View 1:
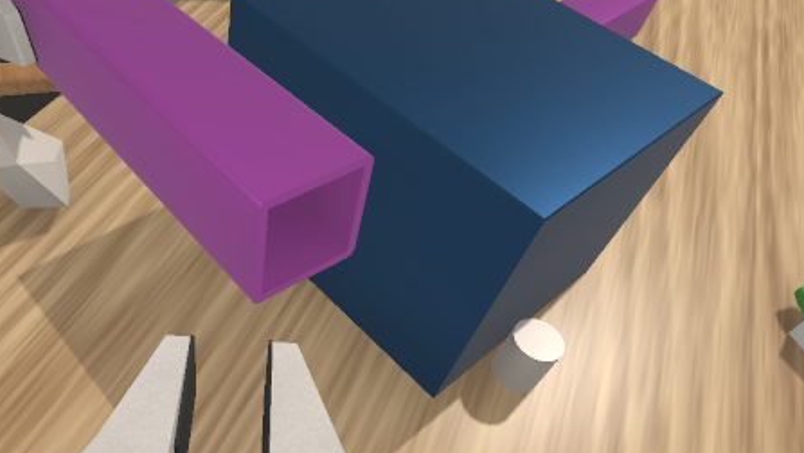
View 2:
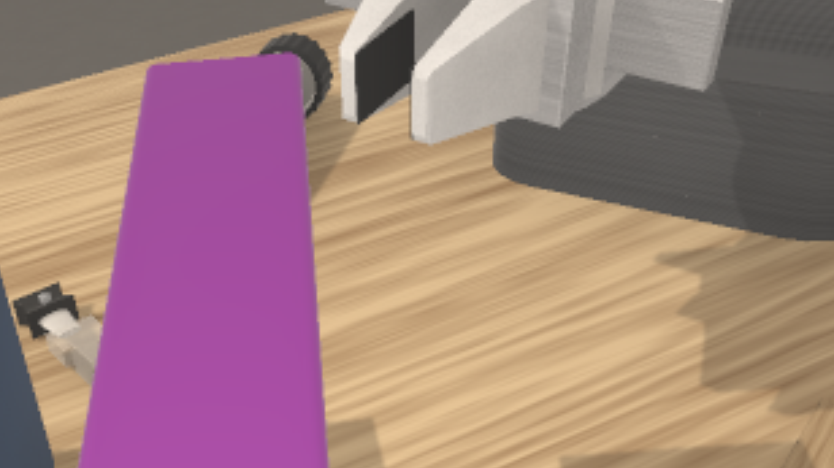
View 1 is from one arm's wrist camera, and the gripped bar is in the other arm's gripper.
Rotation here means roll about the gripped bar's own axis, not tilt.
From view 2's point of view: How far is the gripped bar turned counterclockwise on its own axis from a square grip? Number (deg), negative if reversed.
7

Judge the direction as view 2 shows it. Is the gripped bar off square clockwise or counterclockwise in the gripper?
Counterclockwise

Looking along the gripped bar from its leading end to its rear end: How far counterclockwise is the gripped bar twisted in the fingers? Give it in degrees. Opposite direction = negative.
-7

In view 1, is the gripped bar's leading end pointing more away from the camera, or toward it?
Toward

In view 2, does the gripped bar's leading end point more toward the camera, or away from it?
Away

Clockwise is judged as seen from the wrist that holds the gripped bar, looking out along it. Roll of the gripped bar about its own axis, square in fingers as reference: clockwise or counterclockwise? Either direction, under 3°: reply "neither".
Counterclockwise
